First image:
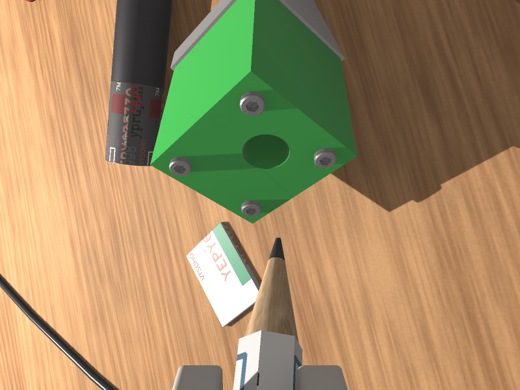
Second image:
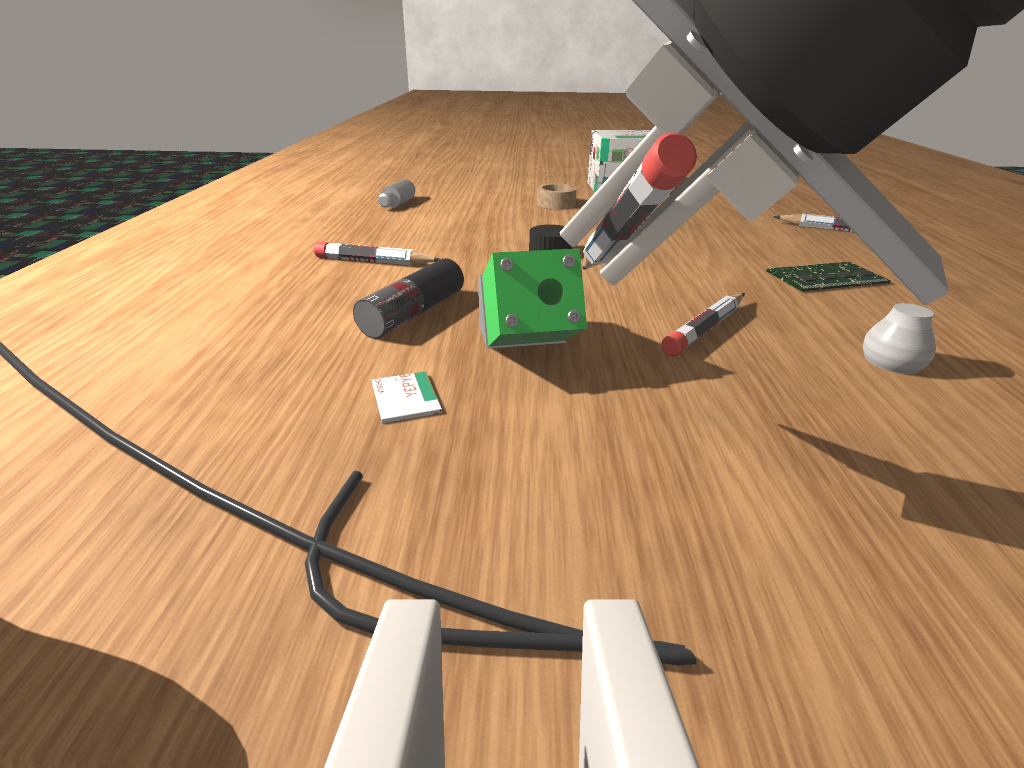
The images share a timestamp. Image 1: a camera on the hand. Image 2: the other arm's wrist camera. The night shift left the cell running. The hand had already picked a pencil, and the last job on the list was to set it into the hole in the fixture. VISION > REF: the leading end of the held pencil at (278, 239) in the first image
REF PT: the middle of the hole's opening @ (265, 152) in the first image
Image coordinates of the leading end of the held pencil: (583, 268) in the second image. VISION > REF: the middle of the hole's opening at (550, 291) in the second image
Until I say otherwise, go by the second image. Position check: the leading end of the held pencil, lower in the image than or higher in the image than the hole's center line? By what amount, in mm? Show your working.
Leading end at (583, 268), hole at (550, 291)
Gap along the axis ≈ 29.9 mm
Pushed straight in, it lands at (564, 285)
Its miss has a component of 6.4 px toward the top of the picture
Scale that way ≈ 2.33 px/mm
Offset = 6.4 / 2.33 = 2.7 mm
So: 2.7 mm higher

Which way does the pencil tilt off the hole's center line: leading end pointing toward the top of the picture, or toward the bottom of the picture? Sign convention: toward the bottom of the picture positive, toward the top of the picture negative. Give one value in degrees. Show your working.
Leading end at (583, 268)
50 mm back along its center line: (623, 218)
If it were straight, that would be at (631, 225)
The difference has a component of 6.8 px toward the top of the picture
At about 3.4 px/mm, that's 6.8 / 3.4 = 2.0 mm
Its back end leans asin(2.0 / 50) = 2° that way, so its leading end points toward the bottom of the picture
So: 2

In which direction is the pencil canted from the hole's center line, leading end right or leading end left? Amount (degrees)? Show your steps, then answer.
Leading end at (583, 268)
50 mm back along its center line: (623, 218)
If it were straight, that would be at (631, 225)
The difference has a component of 7.7 px left
At about 3.31 px/mm, that's 7.7 / 3.31 = 2.3 mm
Its back end leans asin(2.3 / 50) = 3° that way, so its leading end points right
So: 3° right

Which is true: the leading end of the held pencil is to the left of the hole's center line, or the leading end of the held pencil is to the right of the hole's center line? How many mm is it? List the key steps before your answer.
Leading end at (583, 268), hole at (550, 291)
Gap along the axis ≈ 29.9 mm
Pushed straight in, it lands at (564, 285)
Its miss has a component of 13.8 px right
Scale that way ≈ 2.3 px/mm
Offset = 13.8 / 2.3 = 6.0 mm
So: 6.0 mm right
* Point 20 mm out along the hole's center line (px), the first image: (264, 217)
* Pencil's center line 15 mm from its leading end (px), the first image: (273, 312)
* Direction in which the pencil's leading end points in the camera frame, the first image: [0.08, -0.75, 0.65]
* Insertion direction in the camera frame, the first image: [0.02, -0.76, 0.65]
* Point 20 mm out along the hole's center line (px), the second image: (562, 280)
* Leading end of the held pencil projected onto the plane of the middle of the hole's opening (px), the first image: (277, 133)
